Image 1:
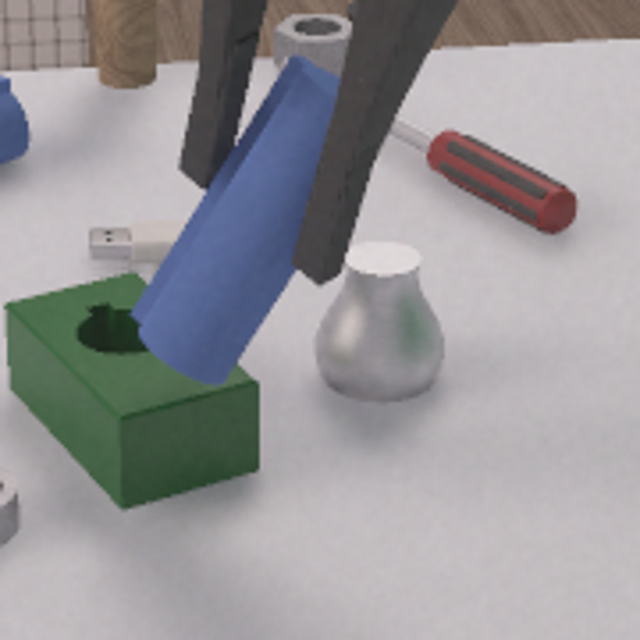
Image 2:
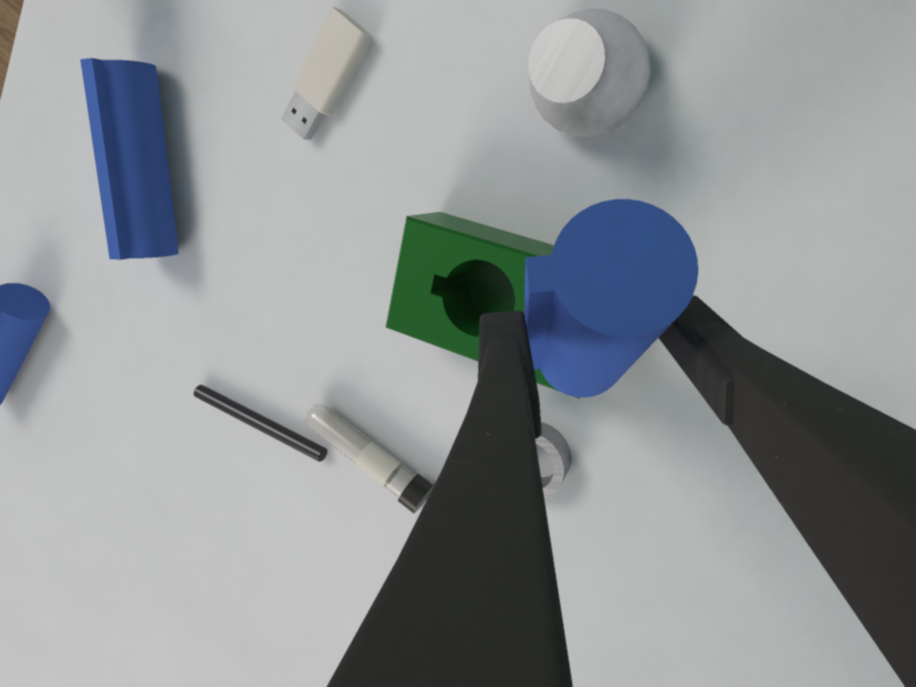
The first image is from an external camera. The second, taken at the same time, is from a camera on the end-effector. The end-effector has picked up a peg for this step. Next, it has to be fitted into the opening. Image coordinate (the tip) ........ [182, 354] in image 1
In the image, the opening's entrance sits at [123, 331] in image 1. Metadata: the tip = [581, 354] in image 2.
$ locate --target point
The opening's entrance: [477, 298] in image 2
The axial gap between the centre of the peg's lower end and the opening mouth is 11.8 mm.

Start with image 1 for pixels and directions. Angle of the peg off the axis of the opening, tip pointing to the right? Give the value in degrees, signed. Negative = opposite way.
-31.5

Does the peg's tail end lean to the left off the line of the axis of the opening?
no

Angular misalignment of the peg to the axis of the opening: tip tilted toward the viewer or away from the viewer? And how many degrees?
5.4° toward

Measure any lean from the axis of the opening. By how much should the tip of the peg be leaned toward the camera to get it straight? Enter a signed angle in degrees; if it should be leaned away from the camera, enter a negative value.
-5.4°

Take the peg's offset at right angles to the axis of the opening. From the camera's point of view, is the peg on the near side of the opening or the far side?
The near side.

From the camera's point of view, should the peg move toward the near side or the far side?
Toward the far side.

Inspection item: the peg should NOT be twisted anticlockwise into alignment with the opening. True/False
True

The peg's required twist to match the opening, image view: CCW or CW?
CW
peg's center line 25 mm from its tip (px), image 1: [237, 267]
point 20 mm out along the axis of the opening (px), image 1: [121, 259]
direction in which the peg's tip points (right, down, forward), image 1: [-0.52, 0.79, 0.33]
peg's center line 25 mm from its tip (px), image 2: [591, 333]
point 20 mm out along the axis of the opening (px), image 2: [450, 311]
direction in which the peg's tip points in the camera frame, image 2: [0.09, 0.21, 0.97]
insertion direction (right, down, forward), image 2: [0.40, -0.23, 0.89]
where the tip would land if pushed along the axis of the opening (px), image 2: [590, 344]
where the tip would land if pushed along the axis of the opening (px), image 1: [183, 397]
